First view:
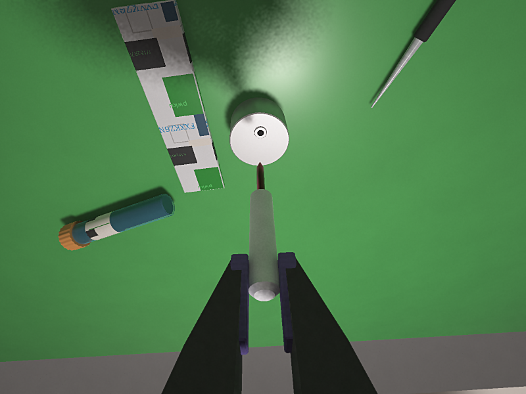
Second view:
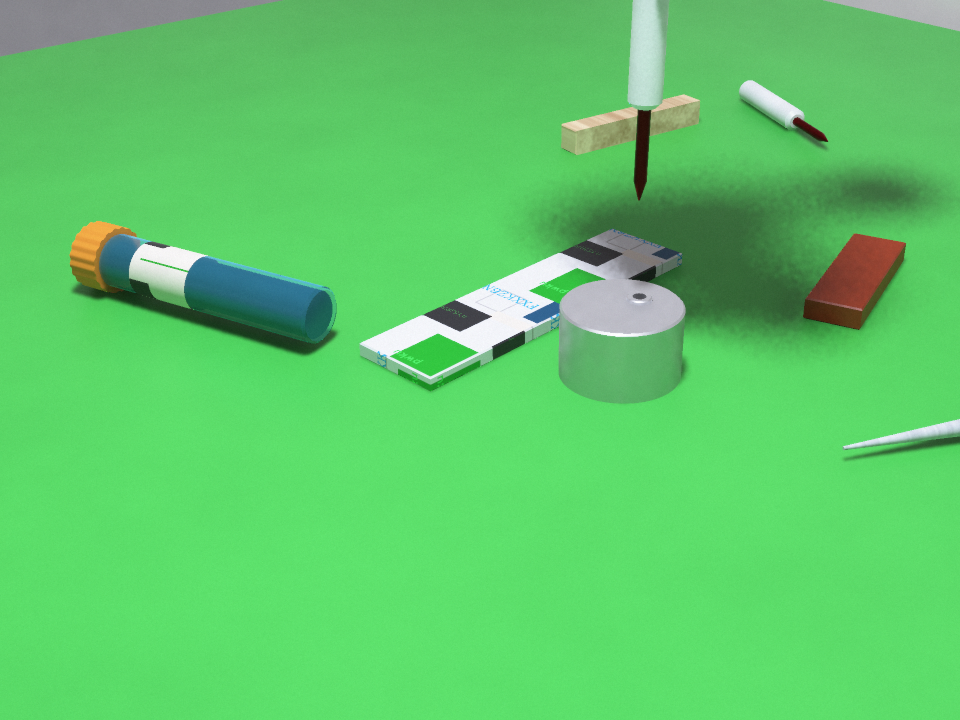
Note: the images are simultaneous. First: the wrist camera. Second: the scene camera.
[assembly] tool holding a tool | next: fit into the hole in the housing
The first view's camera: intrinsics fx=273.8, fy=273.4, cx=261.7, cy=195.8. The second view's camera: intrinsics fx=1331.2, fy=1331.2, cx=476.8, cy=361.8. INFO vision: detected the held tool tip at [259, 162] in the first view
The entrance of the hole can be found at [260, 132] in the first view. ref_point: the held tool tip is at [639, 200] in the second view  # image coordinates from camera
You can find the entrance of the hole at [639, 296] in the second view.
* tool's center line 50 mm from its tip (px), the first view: [261, 218]
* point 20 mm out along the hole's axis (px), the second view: [642, 244]
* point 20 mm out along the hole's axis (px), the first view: [261, 147]
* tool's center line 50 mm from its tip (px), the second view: [647, 53]
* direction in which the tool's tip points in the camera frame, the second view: [0.00, 0.89, 0.45]
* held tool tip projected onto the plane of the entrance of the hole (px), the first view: [257, 133]

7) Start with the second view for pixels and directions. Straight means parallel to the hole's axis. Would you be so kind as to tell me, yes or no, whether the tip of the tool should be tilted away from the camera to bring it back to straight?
Yes
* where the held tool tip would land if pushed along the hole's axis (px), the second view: [634, 294]

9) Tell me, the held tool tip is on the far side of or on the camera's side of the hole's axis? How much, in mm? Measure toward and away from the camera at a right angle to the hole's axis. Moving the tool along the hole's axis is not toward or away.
far side, 1.0 mm

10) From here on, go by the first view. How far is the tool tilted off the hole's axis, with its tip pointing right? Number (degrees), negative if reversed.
1

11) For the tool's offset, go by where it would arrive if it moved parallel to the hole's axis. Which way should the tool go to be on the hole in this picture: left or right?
right

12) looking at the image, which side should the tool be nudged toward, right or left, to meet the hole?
right
